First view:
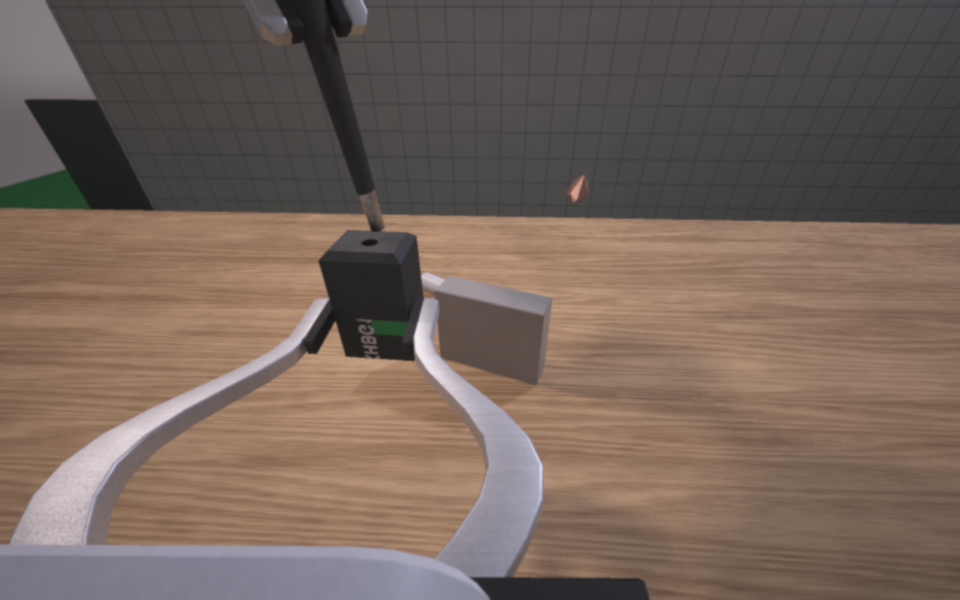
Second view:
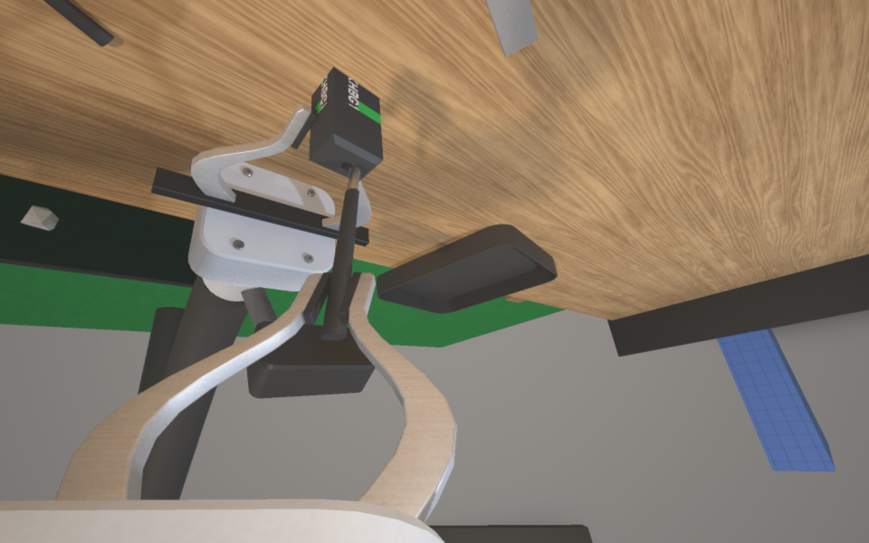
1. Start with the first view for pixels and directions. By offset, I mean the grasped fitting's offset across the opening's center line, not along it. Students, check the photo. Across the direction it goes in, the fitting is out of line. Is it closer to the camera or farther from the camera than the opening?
Farther
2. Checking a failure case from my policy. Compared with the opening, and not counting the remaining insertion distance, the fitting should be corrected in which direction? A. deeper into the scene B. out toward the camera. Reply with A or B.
B
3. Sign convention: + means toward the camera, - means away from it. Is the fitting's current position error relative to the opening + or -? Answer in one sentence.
The error is -.
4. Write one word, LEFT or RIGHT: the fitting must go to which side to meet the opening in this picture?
LEFT
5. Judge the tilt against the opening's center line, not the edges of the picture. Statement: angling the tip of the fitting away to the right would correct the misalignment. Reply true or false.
false
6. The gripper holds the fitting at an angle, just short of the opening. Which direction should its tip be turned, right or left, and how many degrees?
Left, 6.7 degrees
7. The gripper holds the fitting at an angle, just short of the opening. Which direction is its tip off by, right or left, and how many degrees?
Right, 6.7 degrees
